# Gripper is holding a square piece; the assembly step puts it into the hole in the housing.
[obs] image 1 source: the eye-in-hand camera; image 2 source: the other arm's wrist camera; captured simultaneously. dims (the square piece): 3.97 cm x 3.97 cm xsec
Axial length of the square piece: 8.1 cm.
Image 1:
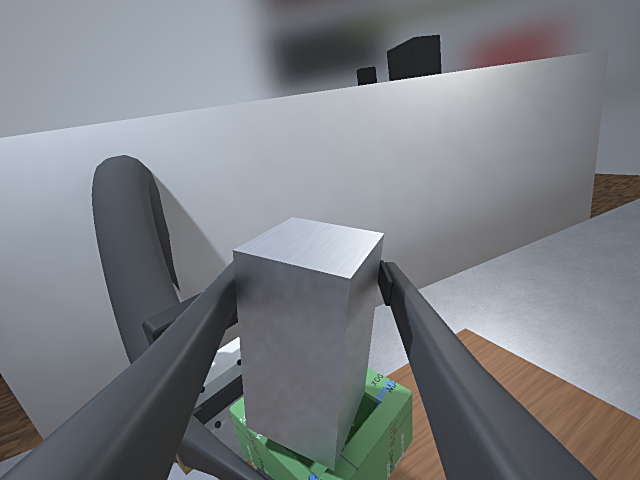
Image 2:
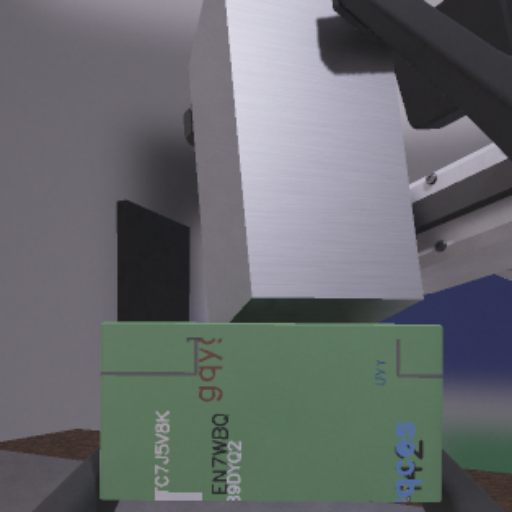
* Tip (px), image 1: [309, 408]
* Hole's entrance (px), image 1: [316, 409]
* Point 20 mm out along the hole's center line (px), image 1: [311, 376]
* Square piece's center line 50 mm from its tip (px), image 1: [312, 315]
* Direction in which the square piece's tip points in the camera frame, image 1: [-0.04, 0.93, 0.38]
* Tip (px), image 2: [306, 323]
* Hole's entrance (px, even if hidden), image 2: [290, 342]
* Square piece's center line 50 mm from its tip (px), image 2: [287, 133]
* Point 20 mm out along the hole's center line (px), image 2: [290, 260]
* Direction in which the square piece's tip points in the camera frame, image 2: [0.09, 0.99, -0.11]
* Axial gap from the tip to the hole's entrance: 4.7 mm
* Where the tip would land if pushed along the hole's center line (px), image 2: [306, 342]
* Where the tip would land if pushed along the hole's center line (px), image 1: [310, 415]
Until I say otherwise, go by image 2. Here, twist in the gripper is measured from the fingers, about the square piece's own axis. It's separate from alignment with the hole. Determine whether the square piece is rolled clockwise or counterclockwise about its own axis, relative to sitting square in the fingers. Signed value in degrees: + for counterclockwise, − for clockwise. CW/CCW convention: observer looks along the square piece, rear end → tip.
-24.2
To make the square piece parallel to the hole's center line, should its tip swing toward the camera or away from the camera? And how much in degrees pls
Away, 6.2°
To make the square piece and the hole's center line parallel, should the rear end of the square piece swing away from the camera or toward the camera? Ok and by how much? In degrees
Toward, 6.2°
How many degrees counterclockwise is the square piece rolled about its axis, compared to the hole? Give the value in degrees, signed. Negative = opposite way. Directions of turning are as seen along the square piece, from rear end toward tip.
+18.8
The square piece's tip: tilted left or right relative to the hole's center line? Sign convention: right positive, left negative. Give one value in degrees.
+6.0
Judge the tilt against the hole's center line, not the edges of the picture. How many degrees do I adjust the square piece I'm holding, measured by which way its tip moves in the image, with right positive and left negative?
-6.0°
